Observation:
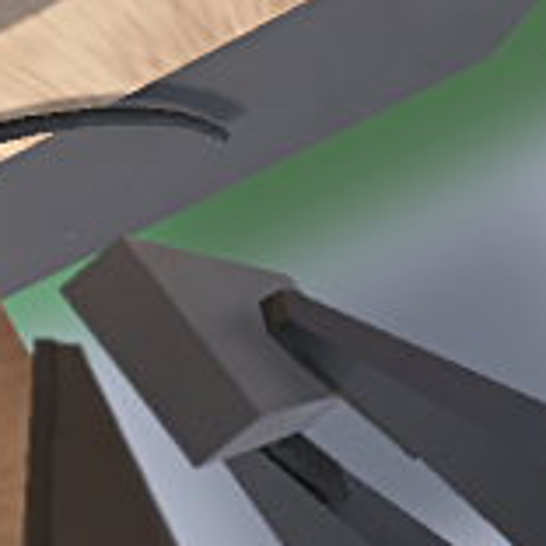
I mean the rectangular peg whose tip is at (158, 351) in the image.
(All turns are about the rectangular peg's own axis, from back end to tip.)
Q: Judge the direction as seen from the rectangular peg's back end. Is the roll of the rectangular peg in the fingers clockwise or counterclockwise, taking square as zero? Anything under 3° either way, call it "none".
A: Clockwise
